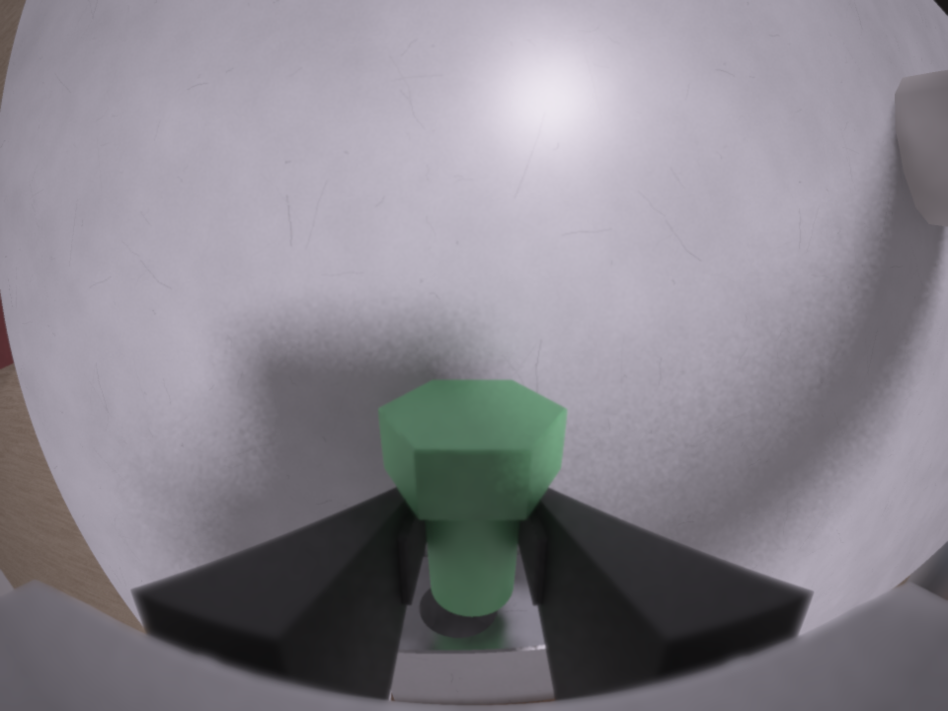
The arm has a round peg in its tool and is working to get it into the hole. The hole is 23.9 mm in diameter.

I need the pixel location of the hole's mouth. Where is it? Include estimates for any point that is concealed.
(458, 606)

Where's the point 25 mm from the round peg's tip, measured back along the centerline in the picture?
(472, 527)

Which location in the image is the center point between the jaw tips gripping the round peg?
(472, 512)

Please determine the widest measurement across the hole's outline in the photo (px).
79

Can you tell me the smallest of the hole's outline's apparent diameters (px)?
58

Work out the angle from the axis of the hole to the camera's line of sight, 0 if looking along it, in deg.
37

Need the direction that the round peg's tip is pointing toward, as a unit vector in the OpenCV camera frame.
[0.00, 0.96, 0.30]

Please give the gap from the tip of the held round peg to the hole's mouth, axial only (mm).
8.6

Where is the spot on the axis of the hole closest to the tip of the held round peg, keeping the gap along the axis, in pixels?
(457, 589)

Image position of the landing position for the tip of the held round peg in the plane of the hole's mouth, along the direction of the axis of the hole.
(472, 605)

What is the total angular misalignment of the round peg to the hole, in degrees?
0
